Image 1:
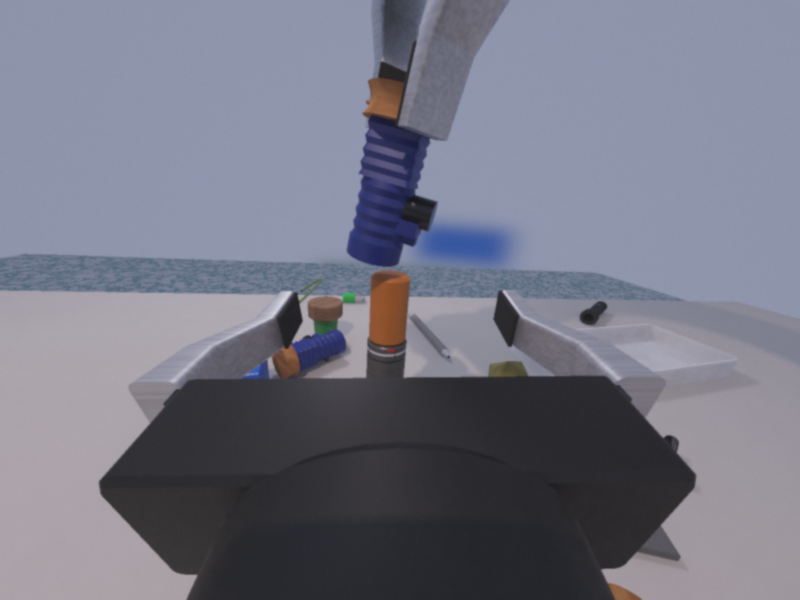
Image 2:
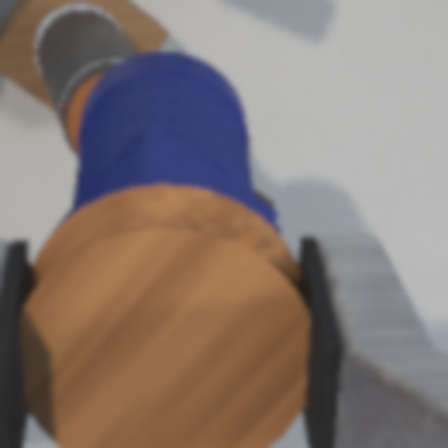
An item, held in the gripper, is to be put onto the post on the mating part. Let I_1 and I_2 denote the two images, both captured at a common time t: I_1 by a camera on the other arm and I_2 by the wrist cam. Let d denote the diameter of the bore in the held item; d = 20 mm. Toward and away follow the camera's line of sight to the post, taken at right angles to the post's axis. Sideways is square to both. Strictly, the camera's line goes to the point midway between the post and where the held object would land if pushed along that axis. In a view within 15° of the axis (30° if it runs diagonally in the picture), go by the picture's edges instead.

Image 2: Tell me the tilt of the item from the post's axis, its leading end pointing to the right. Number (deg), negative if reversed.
12

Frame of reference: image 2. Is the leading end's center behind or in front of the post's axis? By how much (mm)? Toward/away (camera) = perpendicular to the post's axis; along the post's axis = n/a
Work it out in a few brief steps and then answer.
Image 2: leading end at (163, 130), post at (147, 172)
Image 1: leading end at (373, 256), post at (390, 274)
Let g be the gap along the axis, d the offset away from image 2's camera, and s the offset to the right in image 2
s ≈ 5.3 mm
In image 2 it looks -4.2 mm out along the axis: 0.32 g + 0.95 d - 0.04 s = -4.2
In image 1 it looks 7.5 mm out along the axis: 0.97 g + 0.19 d + 0.15 s = 7.5
Solving: g = 8.3 mm, d = -7.0 mm
Answer: In front, 7.0 mm

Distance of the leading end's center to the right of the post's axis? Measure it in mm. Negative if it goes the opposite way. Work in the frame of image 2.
5.3

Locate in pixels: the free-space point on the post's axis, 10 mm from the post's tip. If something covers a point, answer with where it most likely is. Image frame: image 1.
(392, 253)

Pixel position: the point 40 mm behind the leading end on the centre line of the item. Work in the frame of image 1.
(394, 159)

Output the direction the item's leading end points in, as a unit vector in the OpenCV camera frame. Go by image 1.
[-0.25, 0.88, 0.41]

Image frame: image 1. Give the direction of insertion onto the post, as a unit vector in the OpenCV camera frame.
[-0.07, 0.94, 0.33]

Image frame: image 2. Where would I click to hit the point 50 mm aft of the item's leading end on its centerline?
(164, 306)

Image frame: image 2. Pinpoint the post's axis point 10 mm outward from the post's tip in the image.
(158, 191)

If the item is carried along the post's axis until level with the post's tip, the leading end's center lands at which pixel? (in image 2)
(154, 116)

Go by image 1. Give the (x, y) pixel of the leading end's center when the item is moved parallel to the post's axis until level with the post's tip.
(372, 274)

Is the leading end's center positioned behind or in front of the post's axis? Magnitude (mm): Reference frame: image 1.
In front, 1.8 mm

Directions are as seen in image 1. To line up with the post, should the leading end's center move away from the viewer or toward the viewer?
Away

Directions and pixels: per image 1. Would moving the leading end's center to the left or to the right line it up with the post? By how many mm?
Right, 8.5 mm

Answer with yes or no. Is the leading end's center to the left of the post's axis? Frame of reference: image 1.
Yes
